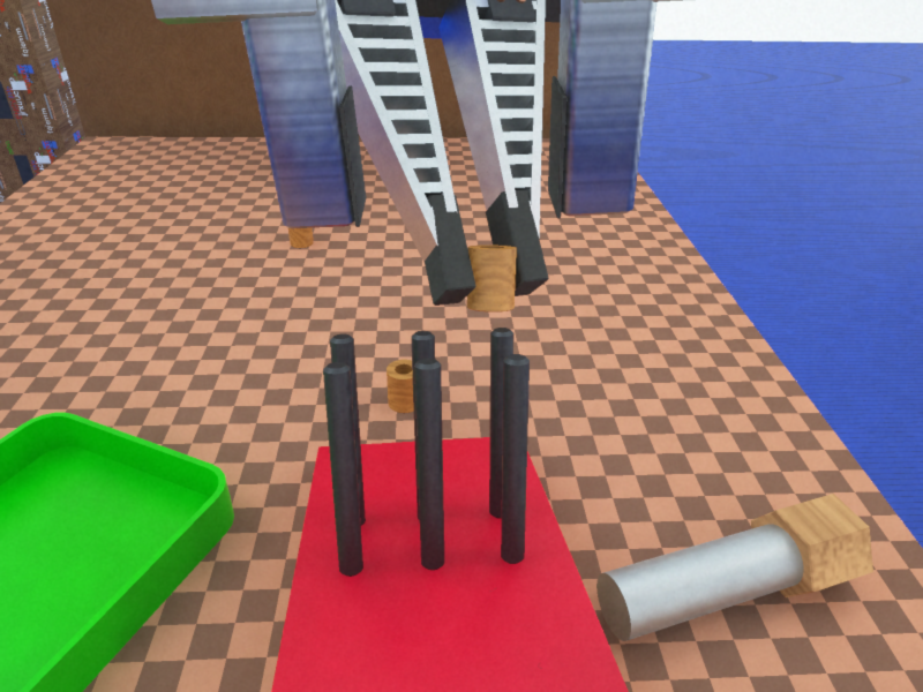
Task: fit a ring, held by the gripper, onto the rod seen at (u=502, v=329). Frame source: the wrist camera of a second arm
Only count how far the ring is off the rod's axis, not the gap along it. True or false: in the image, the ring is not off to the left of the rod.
False
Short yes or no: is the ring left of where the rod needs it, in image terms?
Yes
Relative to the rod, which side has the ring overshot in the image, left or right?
Left
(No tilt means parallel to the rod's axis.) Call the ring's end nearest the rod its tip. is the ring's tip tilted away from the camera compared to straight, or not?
no
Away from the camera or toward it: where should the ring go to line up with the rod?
Toward it
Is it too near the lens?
No
